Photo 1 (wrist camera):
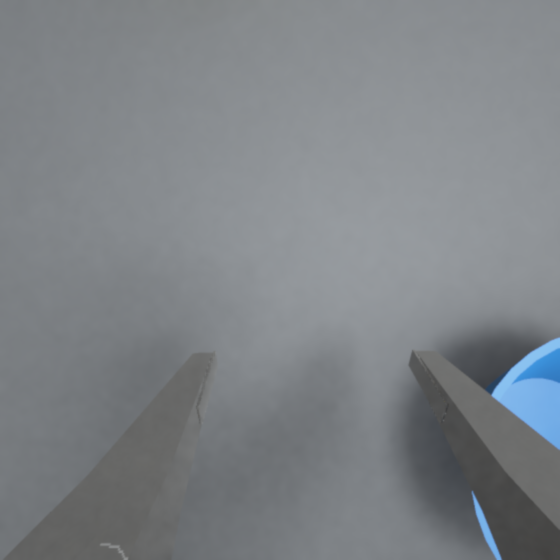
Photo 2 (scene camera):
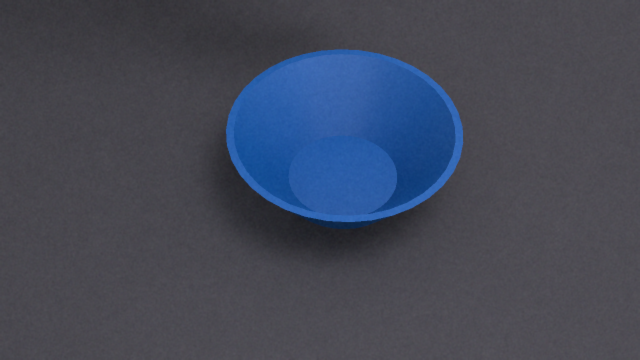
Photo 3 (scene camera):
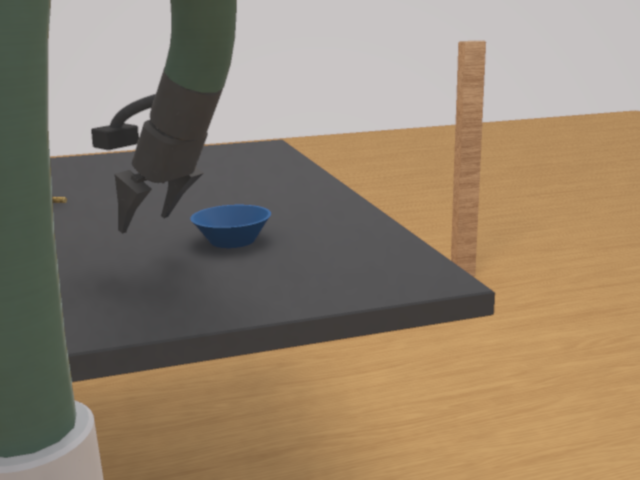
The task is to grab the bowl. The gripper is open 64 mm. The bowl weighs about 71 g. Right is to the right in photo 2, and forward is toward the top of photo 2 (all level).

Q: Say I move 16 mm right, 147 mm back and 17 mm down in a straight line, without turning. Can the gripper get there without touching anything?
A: No
